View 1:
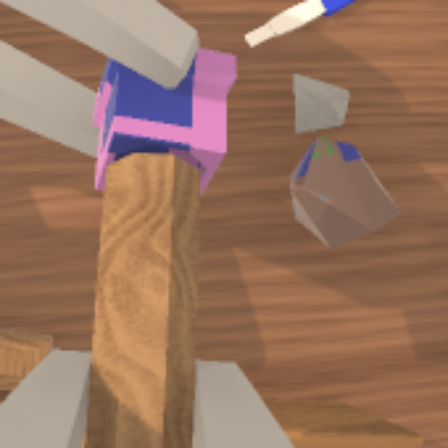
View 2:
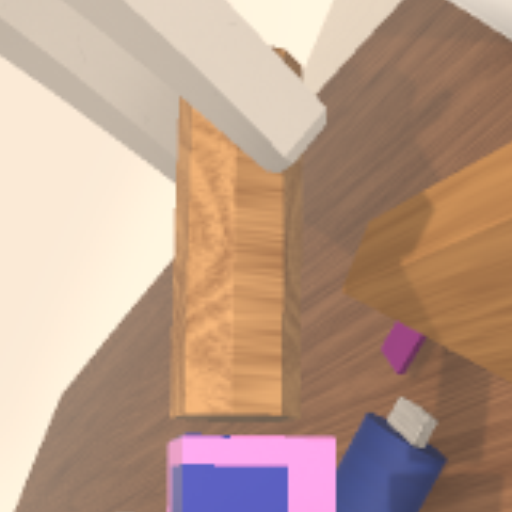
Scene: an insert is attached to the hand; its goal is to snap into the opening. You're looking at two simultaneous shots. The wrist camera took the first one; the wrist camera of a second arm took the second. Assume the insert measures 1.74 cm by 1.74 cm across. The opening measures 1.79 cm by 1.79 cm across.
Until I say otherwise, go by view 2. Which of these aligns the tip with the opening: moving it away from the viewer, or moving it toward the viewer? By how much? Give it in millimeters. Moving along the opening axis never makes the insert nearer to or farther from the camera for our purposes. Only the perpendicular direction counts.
2 mm away
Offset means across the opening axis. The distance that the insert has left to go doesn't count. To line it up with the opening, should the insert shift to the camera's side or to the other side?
the other side
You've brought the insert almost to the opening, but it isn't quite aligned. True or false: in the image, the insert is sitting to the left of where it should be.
True
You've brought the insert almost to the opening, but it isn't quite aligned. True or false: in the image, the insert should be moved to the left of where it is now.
False
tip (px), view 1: (152, 178)
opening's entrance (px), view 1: (157, 172)
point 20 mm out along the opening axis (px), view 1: (152, 265)
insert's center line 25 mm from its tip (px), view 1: (146, 300)
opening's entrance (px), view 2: (247, 438)
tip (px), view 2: (235, 418)
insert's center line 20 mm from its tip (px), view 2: (237, 282)
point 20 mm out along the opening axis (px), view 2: (249, 303)
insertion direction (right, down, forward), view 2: [-0.01, 1.00, -0.01]
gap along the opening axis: 3 mm
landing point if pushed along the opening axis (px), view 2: (234, 438)
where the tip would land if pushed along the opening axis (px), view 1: (153, 165)
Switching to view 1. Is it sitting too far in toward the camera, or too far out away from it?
Too far in toward the camera
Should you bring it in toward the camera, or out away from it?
Out away from it
